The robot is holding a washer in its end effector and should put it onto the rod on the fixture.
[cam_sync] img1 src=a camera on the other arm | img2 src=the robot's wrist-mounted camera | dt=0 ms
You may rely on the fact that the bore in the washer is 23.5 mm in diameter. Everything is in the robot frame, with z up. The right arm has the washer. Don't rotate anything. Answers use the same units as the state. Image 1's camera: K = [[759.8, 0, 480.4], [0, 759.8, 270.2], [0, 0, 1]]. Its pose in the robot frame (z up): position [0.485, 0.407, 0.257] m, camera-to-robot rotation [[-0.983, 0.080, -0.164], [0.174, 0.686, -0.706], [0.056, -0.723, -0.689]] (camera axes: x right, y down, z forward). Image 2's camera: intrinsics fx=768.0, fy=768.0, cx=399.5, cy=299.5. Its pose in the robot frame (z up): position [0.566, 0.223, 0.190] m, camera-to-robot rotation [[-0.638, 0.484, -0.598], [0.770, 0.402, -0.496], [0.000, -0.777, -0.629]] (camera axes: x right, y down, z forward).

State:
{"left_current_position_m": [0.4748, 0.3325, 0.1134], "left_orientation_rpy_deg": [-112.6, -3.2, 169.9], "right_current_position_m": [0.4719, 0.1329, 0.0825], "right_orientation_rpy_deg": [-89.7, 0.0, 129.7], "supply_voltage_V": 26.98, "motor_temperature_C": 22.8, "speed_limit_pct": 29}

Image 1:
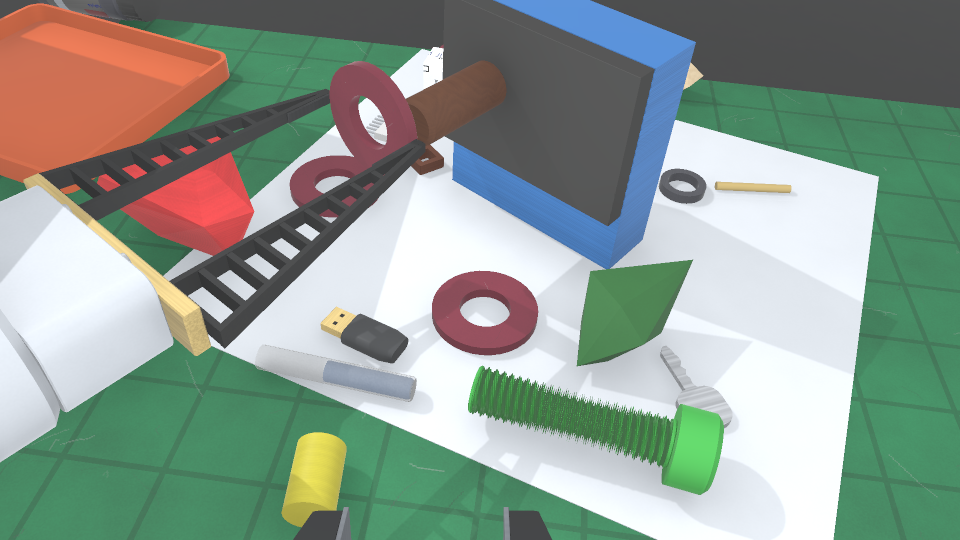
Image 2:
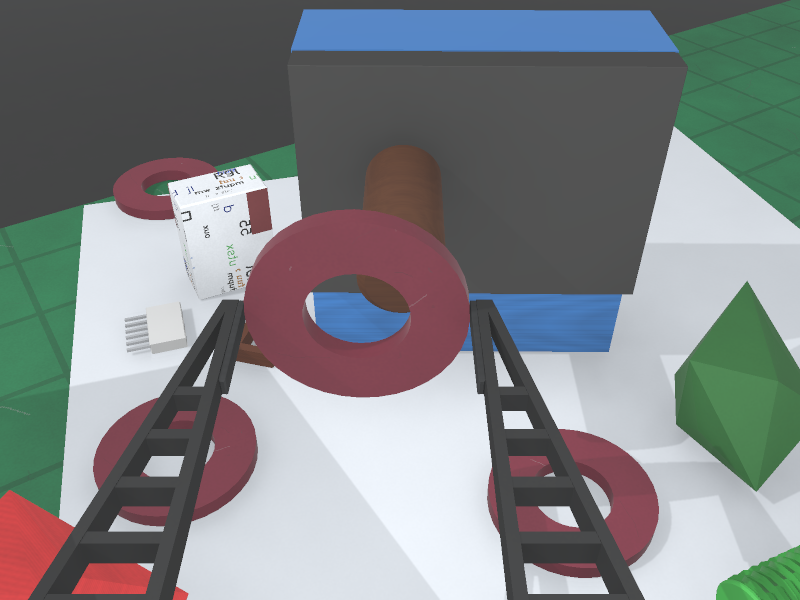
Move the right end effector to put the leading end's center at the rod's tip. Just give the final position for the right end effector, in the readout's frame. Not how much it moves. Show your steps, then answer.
Now at [0.4719, 0.1329, 0.0825]
Move by [-0.0154, -0.0003, -0.0038]
x: 0.4719 - 0.0154 = 0.4565
y: 0.1329 - 0.0003 = 0.1326
z: 0.0825 - 0.0038 = 0.0787
Answer: [0.4565, 0.1326, 0.0787]
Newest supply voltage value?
26.98 V
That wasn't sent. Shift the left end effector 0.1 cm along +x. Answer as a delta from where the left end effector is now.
[0.0010, 0.0000, 0.0000]
